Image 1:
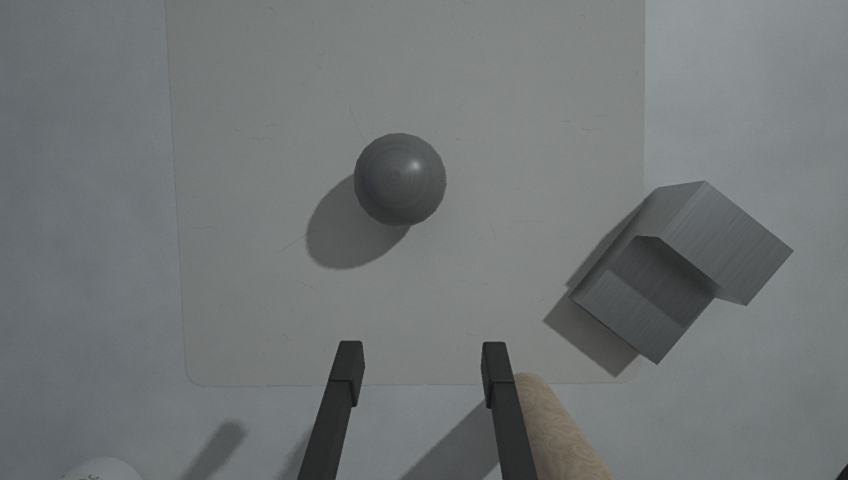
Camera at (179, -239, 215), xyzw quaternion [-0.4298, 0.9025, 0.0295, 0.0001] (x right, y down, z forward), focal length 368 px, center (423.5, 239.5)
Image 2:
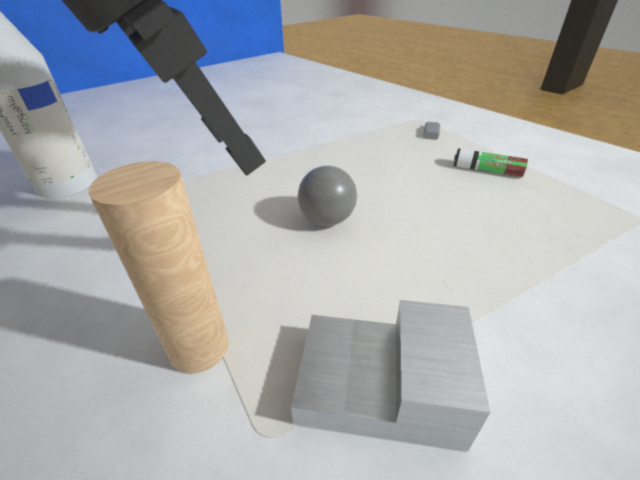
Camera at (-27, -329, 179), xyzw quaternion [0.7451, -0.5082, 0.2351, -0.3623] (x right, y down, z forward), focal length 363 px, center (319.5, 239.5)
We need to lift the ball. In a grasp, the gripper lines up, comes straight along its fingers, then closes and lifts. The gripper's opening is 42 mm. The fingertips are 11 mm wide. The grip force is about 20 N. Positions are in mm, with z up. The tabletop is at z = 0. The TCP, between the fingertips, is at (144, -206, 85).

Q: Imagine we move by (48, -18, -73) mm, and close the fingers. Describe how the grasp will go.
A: A finger catches its edge, and pushes it aside.

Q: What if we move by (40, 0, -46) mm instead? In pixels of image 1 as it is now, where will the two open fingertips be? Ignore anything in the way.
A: (328, 255) and (415, 255)

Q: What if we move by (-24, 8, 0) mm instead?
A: (389, 418) and (505, 419)

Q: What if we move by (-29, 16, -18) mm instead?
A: (387, 414) and (489, 415)

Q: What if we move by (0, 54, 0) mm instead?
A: (252, 443) and (365, 445)

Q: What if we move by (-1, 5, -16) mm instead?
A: (364, 350) and (468, 351)

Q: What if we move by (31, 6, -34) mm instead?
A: (323, 282) and (416, 282)

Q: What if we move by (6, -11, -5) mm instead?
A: (379, 320) and (493, 321)
